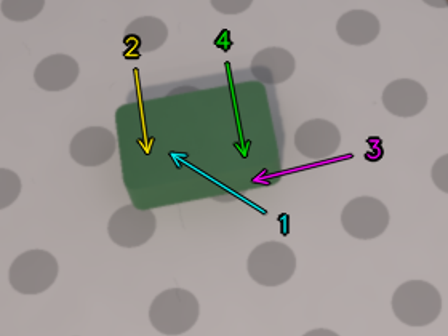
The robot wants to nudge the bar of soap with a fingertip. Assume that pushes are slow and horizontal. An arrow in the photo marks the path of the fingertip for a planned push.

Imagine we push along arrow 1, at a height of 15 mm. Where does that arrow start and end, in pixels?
From (264, 212) to (171, 154)

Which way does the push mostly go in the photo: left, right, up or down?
left

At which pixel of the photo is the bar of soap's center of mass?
(198, 144)

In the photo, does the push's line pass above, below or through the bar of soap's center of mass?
Below it

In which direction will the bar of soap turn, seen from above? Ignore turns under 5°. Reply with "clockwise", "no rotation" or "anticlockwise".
clockwise
